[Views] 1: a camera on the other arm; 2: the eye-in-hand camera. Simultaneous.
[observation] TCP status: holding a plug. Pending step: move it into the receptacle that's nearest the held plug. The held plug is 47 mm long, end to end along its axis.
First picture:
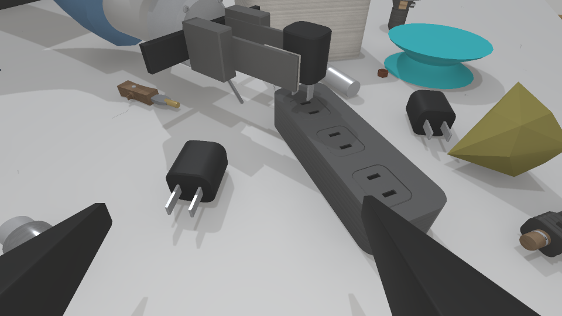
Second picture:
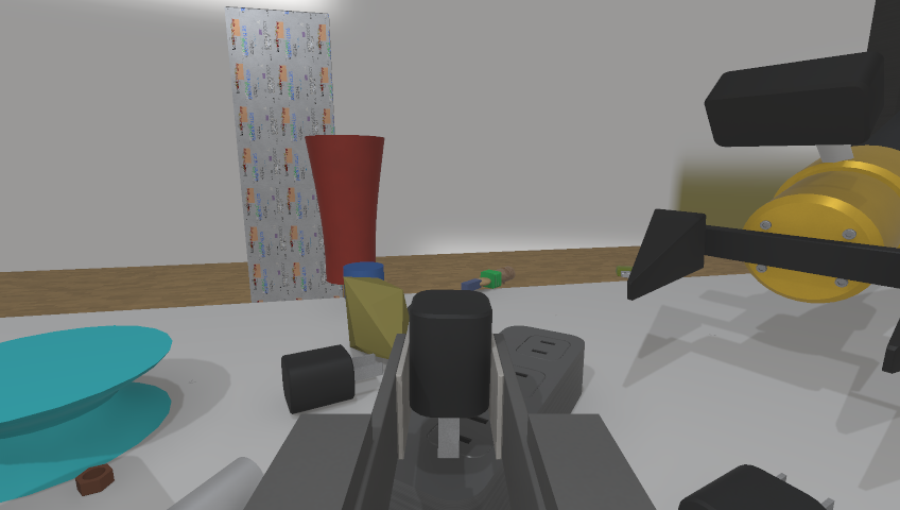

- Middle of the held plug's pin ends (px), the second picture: [448, 444]
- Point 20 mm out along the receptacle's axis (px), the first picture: [312, 81]
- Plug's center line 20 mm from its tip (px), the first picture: [304, 70]
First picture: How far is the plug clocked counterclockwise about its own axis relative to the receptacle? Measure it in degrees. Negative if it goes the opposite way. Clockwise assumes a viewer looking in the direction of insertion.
30
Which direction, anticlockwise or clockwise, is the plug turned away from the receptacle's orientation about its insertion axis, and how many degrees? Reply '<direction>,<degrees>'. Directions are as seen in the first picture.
anticlockwise,30
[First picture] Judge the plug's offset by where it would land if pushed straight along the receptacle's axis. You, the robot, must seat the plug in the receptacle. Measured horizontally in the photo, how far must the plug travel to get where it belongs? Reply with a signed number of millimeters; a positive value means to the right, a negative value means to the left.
+6 mm
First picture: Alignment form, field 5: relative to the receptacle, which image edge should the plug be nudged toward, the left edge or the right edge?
Right edge
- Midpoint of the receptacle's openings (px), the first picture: [309, 107]
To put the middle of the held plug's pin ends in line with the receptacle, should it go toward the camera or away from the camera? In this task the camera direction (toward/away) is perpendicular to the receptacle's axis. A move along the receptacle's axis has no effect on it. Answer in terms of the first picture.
Toward
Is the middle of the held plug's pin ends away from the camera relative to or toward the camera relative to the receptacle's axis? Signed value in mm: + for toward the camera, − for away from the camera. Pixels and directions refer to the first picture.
-12
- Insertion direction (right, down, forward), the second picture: [0.00, 0.98, 0.19]
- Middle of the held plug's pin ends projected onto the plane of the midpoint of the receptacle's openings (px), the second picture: [448, 449]
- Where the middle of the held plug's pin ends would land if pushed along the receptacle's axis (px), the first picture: [301, 98]
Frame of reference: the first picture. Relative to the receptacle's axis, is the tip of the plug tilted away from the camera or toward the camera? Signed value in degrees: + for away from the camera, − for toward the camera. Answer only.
1
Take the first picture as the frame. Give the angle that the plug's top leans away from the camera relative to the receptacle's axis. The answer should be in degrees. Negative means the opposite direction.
-1
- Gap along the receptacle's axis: 2 mm
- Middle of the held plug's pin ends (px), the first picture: [302, 96]
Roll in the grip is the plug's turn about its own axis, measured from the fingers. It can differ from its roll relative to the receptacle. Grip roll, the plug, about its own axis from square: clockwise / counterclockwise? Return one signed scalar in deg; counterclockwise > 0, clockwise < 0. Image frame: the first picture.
0
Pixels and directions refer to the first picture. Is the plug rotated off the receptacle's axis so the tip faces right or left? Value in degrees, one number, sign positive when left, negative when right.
0
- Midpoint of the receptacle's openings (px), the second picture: [469, 428]
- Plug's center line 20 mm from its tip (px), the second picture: [449, 385]
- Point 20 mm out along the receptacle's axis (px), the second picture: [469, 374]
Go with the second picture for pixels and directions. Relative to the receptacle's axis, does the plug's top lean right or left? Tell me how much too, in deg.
1 deg right
